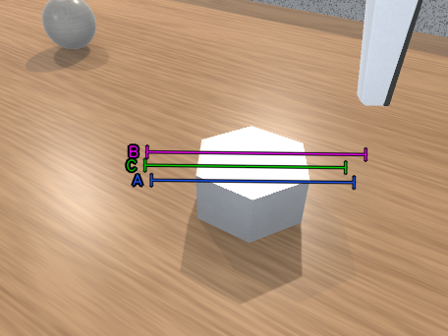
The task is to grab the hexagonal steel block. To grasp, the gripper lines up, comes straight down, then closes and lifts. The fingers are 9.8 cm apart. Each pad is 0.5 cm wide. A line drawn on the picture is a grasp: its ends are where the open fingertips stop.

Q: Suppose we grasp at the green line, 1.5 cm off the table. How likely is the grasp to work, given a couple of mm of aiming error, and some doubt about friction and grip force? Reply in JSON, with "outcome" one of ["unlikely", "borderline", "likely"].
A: {"outcome": "likely"}
